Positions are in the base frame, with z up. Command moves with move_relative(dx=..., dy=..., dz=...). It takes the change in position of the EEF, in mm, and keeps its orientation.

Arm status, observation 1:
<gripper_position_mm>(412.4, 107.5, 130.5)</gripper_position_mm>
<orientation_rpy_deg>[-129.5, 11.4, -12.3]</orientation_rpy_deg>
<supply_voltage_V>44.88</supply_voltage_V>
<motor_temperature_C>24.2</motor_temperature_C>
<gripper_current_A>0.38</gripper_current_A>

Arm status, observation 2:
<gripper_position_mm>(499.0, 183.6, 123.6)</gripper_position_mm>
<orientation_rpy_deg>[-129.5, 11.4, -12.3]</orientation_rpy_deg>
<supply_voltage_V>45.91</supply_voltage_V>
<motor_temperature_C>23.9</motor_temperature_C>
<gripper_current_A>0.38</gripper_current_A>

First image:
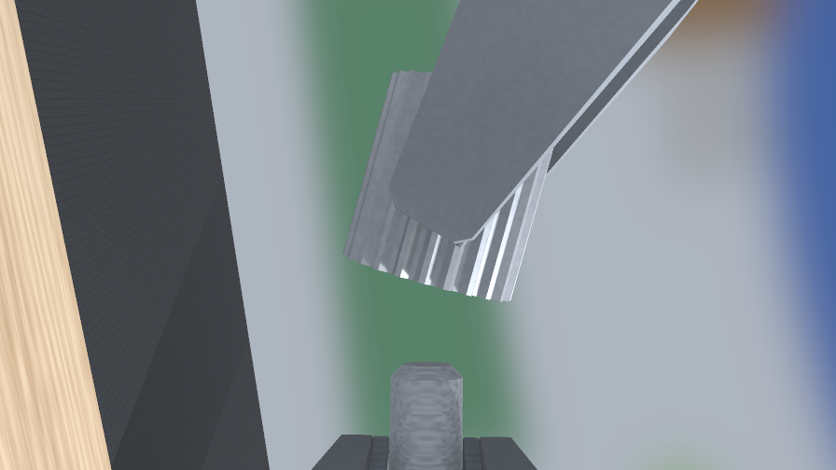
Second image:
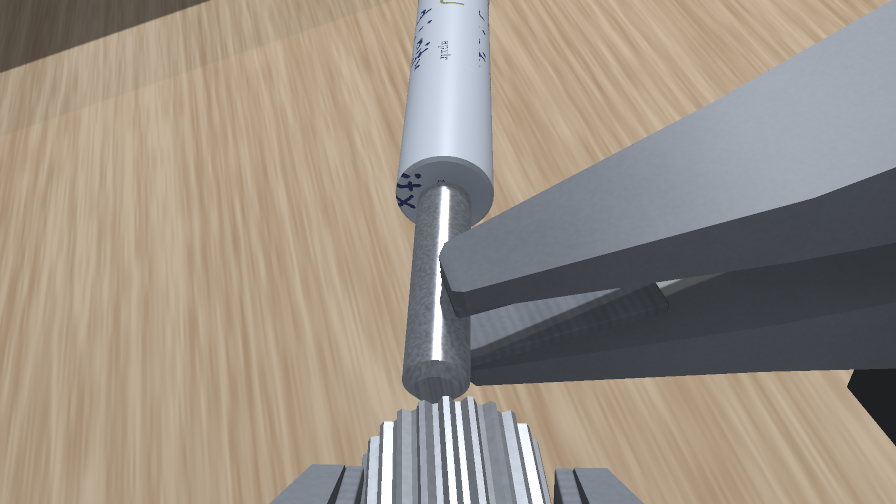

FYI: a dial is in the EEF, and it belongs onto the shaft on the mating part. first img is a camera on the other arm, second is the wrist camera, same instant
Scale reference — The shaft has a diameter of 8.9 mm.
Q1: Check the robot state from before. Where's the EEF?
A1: (499.0, 183.6, 123.6)
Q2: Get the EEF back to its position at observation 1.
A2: move_relative(dx=-86.6, dy=-76.1, dz=6.9)
